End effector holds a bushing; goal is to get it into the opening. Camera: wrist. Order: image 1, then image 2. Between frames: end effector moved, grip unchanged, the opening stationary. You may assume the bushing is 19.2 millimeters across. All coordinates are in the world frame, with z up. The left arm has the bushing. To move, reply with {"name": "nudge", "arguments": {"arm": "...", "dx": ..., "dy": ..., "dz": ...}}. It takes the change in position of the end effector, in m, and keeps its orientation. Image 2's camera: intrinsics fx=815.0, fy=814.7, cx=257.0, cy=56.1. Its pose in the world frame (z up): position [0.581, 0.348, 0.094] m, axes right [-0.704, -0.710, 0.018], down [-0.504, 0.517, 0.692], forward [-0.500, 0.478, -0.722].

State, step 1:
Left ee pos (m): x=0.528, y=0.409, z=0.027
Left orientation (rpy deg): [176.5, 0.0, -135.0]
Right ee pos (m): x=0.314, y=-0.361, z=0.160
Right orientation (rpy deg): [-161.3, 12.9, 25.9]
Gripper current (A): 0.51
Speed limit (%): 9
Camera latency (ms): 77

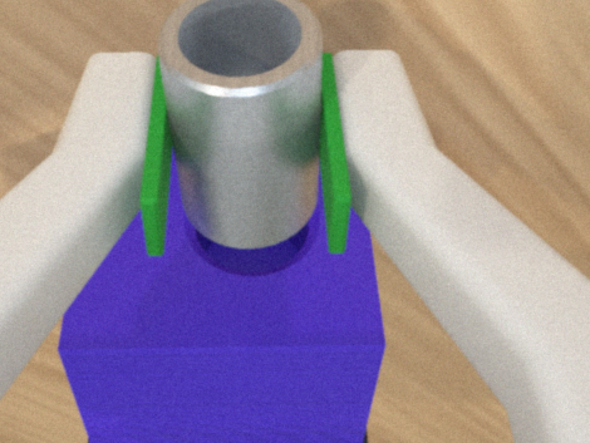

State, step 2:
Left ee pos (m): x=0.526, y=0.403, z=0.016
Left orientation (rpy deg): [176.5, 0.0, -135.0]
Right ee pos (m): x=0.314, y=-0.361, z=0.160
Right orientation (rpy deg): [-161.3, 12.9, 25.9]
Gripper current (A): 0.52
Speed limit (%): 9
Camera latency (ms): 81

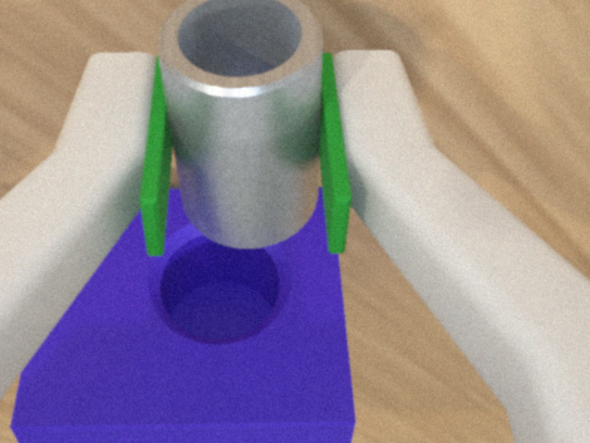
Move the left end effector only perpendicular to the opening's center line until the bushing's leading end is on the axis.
{"name": "nudge", "arguments": {"arm": "left", "dx": 0.003, "dy": 0.003, "dz": -0.001}}

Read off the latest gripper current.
0.52 A

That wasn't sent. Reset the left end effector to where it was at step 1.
{"name": "nudge", "arguments": {"arm": "left", "dx": 0.002, "dy": 0.006, "dz": 0.011}}
